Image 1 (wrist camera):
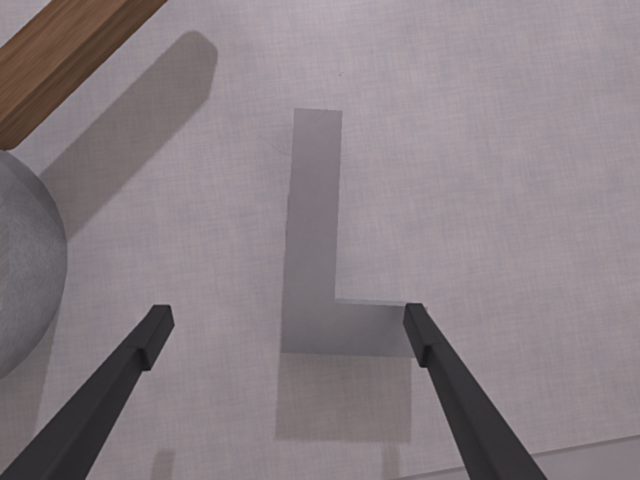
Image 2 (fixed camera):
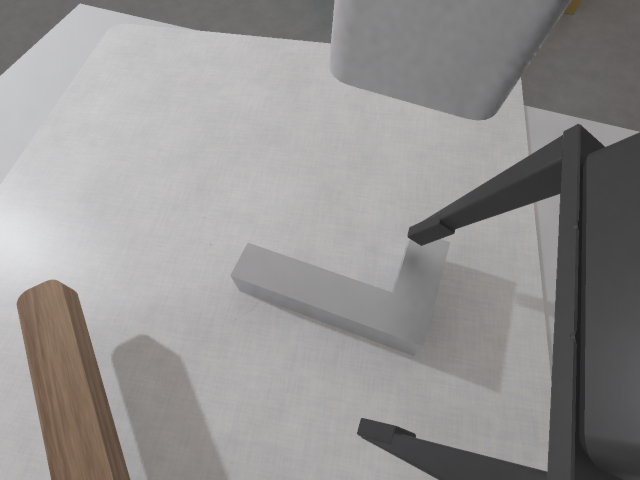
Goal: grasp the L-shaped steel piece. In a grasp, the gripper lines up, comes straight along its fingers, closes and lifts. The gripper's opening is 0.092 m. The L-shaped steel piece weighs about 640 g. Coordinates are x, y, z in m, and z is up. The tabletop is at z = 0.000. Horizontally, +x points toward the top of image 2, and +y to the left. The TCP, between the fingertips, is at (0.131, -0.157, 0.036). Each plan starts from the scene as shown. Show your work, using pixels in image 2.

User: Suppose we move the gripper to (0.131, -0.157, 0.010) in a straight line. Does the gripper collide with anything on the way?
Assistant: Path of the gripper's tip: (394, 321) to (387, 334)
Height above the table: 0.036 m to 0.010 m
After 0.010 m, a finger hits the L-shaped steel piece at (417, 252).
Answer: Yes.

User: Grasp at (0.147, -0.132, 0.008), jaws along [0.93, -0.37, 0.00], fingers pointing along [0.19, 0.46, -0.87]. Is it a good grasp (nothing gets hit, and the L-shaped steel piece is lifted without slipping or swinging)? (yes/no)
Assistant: Open fingertips: (311, 387) and (366, 241)
Their height above the table: 0.008 m
Way in: clear.
The fingers overlap it by 0.022 m from their tips.
Width at the pads: 0.022 m
Once gripped, the pads press on it head-on.
Weight: about 640 g
Center of mass: (354, 291)
The pads can hold that.
Answer: yes

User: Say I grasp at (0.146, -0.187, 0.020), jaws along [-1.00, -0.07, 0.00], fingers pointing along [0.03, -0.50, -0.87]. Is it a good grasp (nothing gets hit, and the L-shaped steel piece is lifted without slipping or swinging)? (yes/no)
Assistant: Open fingertips: (426, 229) and (463, 394)
Their height above the table: 0.020 m
Way in: clear.
The fingers overlap it by 0.008 m from their tips.
They meet a corner or a slope.
That's too steep for friction to hold.
Answer: no

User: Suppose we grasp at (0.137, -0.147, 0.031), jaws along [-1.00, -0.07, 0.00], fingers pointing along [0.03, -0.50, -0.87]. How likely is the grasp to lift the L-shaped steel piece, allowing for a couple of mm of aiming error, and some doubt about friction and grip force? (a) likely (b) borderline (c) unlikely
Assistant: Open fingertips: (362, 232) and (386, 411)
Their height above the table: 0.031 m
Way in: clear.
Between the pads: nothing. They close 0.005 m short of it.
Answer: c

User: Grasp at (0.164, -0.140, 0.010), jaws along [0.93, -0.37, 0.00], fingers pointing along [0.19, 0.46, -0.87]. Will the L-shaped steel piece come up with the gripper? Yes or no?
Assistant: Open fingertips: (326, 353) and (378, 217)
Their height above the table: 0.010 m
Way in: clear.
The fingers overlap it by 0.020 m from their tips.
Width at the pads: 0.021 m
Once gripped, the pads press on it head-on.
Weight: about 640 g
Center of mass: (354, 291)
The pads can hold that.
Answer: Yes
